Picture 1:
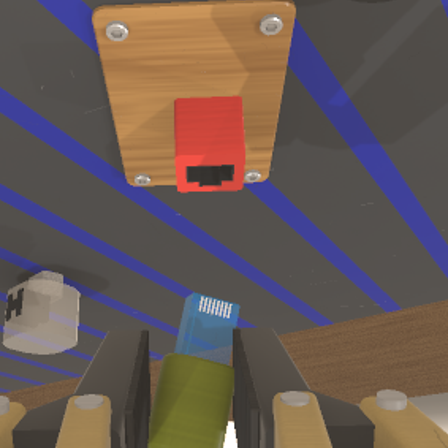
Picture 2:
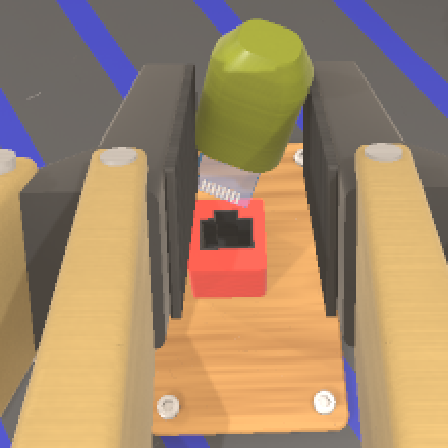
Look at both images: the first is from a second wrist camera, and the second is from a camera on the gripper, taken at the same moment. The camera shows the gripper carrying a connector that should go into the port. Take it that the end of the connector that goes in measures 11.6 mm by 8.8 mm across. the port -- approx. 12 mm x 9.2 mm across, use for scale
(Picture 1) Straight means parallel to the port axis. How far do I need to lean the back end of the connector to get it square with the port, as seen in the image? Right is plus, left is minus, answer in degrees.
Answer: 13.0°
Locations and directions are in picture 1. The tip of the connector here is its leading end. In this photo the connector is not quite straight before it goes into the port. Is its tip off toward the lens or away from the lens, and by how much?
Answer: Toward the lens, 7.1°
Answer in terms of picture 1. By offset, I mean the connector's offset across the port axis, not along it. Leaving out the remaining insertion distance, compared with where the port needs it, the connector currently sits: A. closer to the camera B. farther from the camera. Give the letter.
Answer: A
